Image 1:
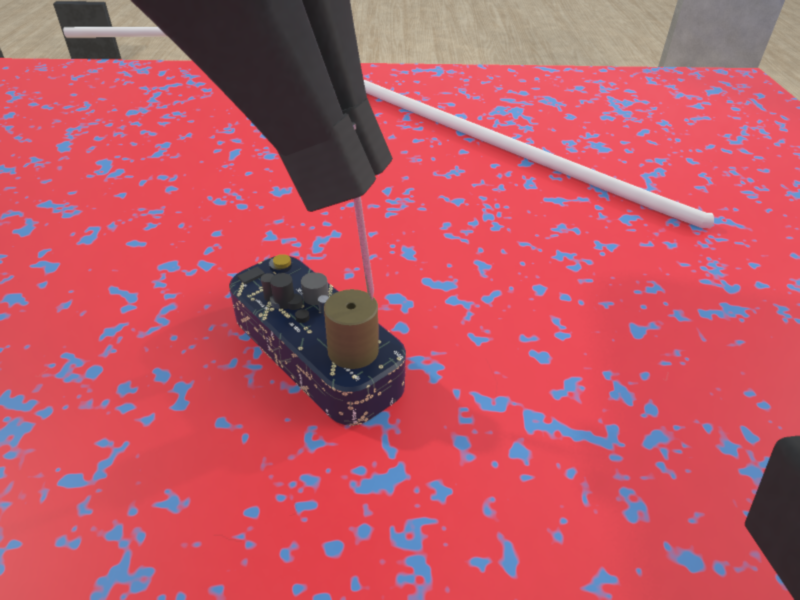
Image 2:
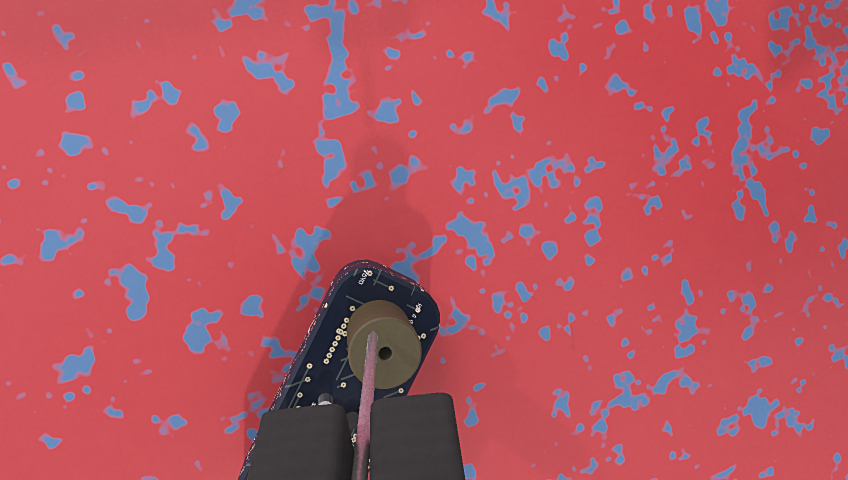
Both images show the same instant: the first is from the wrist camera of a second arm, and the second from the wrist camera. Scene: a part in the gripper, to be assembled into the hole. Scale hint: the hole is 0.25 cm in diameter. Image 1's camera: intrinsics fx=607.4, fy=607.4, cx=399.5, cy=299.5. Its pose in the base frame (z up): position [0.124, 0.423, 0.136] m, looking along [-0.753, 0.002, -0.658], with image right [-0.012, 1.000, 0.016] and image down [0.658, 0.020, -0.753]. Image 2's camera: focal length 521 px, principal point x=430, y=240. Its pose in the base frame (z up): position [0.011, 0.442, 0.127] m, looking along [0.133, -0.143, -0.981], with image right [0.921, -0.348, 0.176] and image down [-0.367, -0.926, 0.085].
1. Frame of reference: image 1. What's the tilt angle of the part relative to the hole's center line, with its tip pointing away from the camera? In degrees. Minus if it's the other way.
-9.7
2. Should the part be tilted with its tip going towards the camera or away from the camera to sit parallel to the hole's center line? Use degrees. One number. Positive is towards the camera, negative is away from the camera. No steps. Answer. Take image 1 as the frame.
-9.7
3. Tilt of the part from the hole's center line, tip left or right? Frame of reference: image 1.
Right
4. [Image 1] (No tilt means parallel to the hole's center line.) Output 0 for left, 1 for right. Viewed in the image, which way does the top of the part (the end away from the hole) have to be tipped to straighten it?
1
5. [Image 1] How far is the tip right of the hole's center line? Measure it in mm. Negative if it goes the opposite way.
5.4
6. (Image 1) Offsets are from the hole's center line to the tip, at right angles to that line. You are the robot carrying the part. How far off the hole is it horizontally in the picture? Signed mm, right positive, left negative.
+5.4 mm
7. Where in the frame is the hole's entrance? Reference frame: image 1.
x=351, y=305
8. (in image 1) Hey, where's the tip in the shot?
x=371, y=300
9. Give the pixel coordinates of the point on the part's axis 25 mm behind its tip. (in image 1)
x=358, y=209
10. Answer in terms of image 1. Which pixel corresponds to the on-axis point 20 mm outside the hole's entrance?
x=347, y=241
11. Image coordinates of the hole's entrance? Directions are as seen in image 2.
x=385, y=353
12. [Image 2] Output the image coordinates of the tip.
x=373, y=331
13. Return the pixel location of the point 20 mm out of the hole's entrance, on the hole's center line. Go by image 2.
x=397, y=393
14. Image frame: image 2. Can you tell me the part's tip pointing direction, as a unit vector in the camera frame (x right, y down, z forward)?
[-0.07, -0.25, 0.97]
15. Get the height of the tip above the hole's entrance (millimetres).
1.6 mm
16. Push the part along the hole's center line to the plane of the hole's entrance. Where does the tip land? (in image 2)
x=372, y=328
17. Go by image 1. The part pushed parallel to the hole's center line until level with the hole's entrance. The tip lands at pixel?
x=372, y=304
